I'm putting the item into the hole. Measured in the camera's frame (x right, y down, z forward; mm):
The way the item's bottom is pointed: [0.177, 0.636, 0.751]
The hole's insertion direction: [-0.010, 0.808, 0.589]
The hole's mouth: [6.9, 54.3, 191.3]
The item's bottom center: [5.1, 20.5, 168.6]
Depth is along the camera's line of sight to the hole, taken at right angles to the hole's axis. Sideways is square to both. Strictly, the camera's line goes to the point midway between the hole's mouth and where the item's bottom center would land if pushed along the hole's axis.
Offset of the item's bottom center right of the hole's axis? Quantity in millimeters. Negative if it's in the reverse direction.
-2.3

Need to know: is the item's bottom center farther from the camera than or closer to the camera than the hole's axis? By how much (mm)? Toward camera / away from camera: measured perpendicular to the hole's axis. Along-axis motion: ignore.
Farther, 1.4 mm

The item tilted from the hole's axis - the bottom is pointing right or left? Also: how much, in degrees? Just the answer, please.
Right, 10°

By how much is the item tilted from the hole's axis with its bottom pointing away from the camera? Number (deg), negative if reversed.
14
